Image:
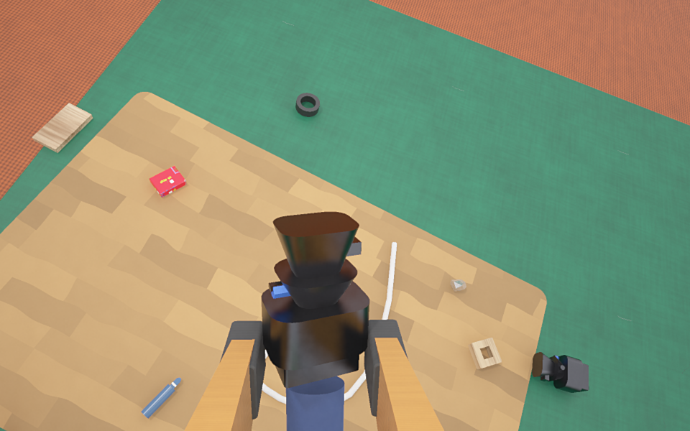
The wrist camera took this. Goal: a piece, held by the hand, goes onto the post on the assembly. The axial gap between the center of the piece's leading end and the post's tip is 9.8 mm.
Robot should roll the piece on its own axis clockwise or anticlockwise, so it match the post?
clockwise
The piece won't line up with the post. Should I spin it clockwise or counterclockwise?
Spin it 19° clockwise.
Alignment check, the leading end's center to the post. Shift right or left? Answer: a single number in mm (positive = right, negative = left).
0.1
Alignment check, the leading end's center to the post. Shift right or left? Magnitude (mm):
0.1 mm right
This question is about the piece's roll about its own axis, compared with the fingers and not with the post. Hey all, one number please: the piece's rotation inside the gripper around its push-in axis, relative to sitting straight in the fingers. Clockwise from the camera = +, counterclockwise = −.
-19°
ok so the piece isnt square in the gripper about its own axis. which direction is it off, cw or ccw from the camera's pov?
ccw
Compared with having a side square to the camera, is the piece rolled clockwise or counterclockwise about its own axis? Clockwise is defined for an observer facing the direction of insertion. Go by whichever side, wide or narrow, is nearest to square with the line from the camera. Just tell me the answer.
Counterclockwise
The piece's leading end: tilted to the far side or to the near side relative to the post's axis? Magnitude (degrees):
2 degrees to the far side
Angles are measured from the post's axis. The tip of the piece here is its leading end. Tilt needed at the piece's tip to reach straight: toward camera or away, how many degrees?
Toward, 2°
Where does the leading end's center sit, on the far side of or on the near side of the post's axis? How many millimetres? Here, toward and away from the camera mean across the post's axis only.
3.2 mm to the near side
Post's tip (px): (315, 383)
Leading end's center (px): (315, 364)
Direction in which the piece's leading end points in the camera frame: [-0.03, 0.95, 0.32]
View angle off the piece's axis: 53 degrees
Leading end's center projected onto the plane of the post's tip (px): (314, 389)
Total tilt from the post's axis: 2 degrees
